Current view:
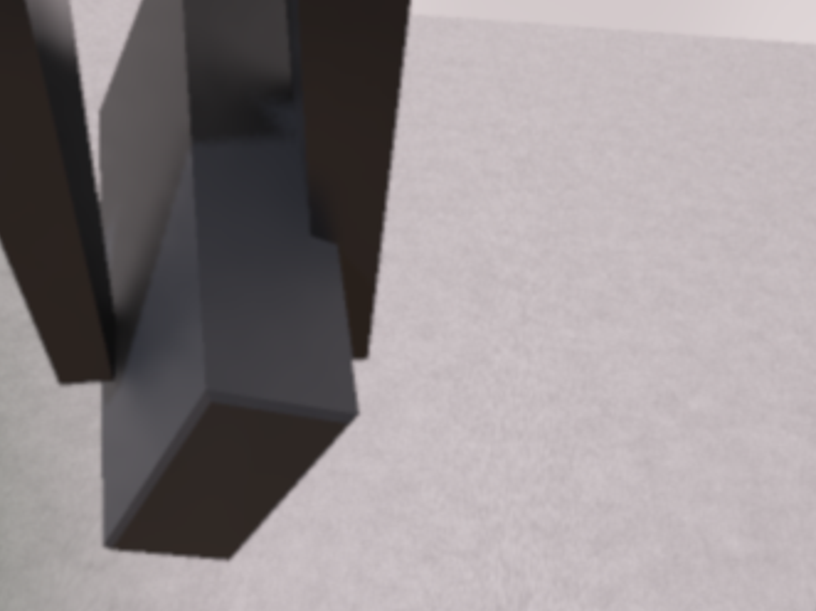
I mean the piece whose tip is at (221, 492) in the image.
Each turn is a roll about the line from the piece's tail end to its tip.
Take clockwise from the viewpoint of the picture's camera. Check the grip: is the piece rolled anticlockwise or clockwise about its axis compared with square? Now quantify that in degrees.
Clockwise, 25.6°
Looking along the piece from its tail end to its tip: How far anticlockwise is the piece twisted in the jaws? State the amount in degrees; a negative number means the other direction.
25.6
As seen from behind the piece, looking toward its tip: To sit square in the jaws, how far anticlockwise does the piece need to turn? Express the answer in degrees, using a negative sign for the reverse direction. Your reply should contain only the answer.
-25.6
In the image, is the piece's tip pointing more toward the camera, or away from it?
Toward
